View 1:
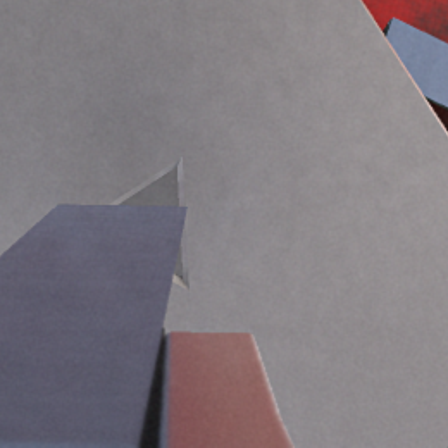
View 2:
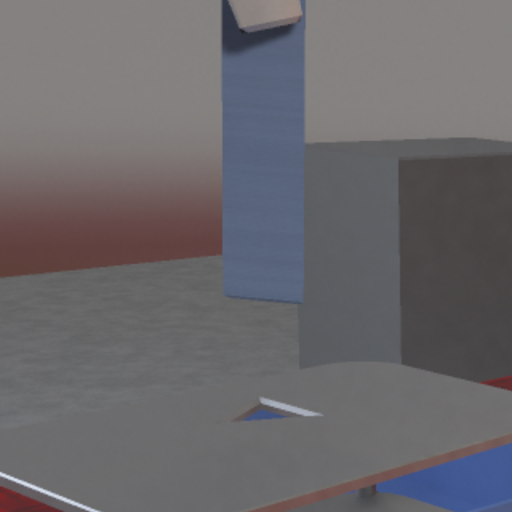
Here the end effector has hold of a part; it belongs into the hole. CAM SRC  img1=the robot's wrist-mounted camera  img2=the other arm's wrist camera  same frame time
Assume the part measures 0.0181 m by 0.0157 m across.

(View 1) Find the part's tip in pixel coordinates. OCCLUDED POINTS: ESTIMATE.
(122, 242)

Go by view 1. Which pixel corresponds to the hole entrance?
(147, 225)

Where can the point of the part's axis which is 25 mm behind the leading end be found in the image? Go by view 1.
(101, 282)

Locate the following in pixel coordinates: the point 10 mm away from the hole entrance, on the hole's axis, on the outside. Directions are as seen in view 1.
(144, 238)

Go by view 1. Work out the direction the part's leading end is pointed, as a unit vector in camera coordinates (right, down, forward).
[0.04, 0.03, 1.00]

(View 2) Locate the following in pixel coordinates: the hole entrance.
(266, 411)

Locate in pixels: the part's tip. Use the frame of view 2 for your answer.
(274, 298)

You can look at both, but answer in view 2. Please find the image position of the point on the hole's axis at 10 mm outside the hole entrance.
(264, 366)

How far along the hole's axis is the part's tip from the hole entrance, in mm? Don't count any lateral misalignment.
24.6 mm

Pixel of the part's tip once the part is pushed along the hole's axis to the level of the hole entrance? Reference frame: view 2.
(278, 407)

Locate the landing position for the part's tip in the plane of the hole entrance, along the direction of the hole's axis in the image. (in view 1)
(133, 209)

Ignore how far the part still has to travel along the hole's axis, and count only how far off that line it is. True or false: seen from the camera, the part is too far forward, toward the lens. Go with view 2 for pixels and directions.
False

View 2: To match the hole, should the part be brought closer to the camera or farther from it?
Closer

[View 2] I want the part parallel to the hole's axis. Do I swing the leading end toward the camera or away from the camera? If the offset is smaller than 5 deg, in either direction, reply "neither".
neither

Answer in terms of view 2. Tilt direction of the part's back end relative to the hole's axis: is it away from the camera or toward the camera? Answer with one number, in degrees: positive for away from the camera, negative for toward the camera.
1

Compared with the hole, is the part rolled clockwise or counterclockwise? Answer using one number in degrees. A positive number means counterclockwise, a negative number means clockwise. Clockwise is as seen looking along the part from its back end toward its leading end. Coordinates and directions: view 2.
-34

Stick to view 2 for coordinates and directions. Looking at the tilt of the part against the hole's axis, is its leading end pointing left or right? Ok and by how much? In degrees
2 deg left

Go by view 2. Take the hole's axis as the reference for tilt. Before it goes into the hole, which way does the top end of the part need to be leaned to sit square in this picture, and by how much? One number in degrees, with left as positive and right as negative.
2°

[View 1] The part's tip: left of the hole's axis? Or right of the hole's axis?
Left
